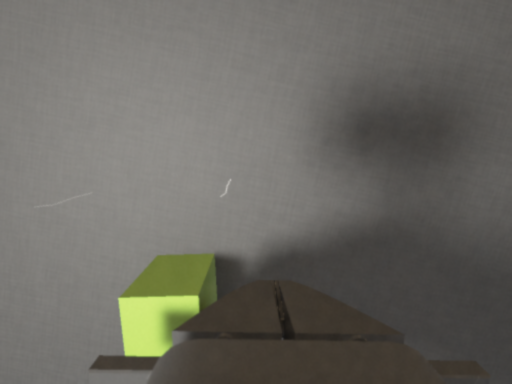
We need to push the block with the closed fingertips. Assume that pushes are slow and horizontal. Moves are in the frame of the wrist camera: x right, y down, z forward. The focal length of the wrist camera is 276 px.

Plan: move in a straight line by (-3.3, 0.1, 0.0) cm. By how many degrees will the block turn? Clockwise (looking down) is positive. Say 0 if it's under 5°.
0

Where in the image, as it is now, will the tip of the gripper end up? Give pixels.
(205, 289)

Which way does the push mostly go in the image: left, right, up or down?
left
